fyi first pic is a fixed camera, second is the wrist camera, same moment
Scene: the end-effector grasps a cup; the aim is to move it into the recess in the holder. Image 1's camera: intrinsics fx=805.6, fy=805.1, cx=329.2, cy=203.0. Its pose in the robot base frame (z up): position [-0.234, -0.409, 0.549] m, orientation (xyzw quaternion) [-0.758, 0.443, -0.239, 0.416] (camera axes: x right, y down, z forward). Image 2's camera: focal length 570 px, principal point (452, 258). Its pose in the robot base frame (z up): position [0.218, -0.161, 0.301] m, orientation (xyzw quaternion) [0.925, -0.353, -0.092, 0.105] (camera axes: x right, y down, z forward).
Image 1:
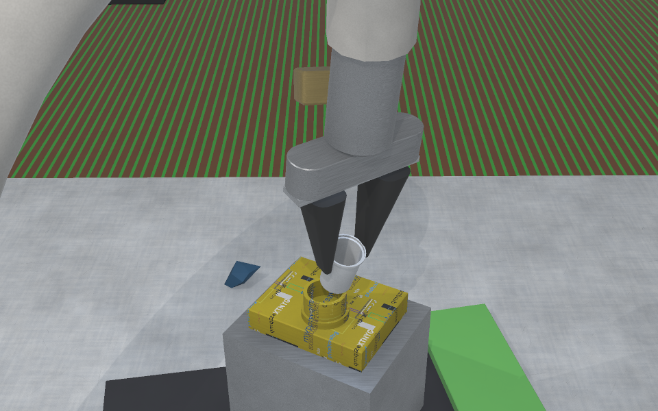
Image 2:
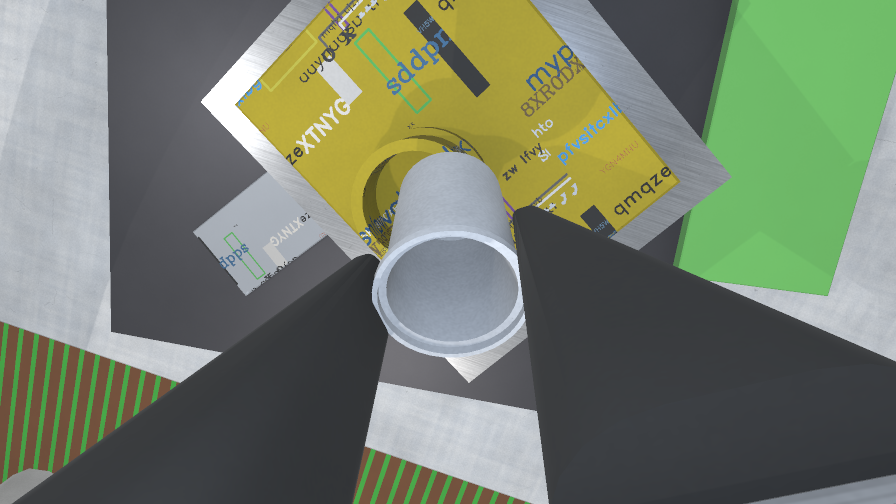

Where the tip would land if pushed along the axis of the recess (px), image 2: (452, 195)
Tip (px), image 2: (450, 199)
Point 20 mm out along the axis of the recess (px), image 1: (324, 270)
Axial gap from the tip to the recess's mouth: 5.9 mm
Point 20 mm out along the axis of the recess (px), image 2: (401, 221)
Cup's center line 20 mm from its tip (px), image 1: (340, 265)
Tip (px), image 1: (335, 280)
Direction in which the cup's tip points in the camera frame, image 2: [-0.01, -0.57, 0.82]

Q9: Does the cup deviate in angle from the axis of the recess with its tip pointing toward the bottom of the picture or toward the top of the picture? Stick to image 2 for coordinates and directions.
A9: Up

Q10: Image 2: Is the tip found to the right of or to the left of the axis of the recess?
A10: Right

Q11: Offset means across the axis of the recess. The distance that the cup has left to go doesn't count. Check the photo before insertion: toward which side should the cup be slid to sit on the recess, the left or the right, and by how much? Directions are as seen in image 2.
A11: The left, 9.6 mm

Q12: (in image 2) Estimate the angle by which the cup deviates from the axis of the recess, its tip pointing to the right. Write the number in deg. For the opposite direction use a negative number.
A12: -6

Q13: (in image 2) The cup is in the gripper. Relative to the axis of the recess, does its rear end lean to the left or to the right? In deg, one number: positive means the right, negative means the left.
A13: 6
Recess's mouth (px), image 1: (325, 290)
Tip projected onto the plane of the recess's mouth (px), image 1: (335, 286)
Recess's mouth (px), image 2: (415, 205)
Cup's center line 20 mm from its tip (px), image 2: (451, 243)

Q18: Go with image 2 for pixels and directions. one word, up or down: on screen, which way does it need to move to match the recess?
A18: down

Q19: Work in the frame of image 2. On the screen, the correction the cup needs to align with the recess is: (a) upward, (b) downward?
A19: (b) downward

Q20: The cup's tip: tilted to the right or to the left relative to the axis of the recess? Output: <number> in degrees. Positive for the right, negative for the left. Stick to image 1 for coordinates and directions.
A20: -11

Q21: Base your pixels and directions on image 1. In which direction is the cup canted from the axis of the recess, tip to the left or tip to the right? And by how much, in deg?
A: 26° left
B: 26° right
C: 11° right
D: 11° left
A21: D
